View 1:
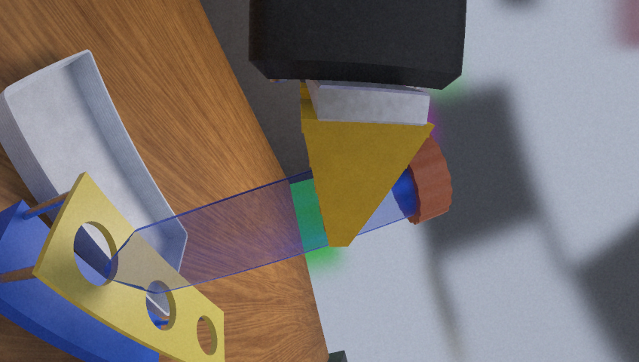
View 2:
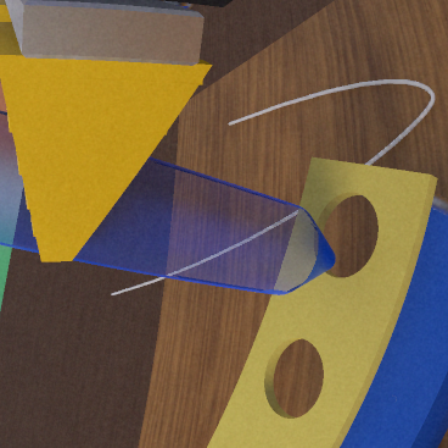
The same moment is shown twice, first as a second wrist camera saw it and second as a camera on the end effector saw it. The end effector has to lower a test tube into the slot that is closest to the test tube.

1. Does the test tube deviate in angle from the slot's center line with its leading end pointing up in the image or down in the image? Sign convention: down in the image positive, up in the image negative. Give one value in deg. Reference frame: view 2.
0.8
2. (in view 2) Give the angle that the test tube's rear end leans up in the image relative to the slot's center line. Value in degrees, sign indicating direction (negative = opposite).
0.8
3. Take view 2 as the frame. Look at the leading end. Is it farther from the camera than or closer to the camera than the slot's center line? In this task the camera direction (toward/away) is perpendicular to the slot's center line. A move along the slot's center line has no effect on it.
farther
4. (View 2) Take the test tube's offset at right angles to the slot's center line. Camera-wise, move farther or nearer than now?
Nearer
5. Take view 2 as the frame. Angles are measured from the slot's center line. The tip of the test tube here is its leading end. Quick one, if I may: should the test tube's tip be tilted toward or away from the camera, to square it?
Toward
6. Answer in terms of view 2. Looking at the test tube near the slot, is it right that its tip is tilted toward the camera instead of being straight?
No
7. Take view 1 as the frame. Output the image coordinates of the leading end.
(109, 272)
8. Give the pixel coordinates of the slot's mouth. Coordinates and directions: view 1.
(97, 253)
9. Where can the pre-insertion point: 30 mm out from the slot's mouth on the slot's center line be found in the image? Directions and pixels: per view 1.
(147, 241)
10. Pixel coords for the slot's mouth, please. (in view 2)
(344, 234)
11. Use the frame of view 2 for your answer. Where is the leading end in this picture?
(327, 259)
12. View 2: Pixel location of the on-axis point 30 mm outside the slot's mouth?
(284, 218)
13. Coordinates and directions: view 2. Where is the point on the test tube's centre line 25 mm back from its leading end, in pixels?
(282, 249)
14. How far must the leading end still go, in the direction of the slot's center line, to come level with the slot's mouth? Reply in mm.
0.4 mm
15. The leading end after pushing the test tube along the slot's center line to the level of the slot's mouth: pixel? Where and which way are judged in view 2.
(328, 259)
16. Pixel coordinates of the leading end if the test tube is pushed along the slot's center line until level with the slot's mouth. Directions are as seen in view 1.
(108, 272)
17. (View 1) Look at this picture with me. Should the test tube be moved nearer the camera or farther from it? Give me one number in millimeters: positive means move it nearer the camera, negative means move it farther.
+4.7 mm
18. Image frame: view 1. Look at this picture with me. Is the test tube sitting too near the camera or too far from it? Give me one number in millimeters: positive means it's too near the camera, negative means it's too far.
-4.7 mm
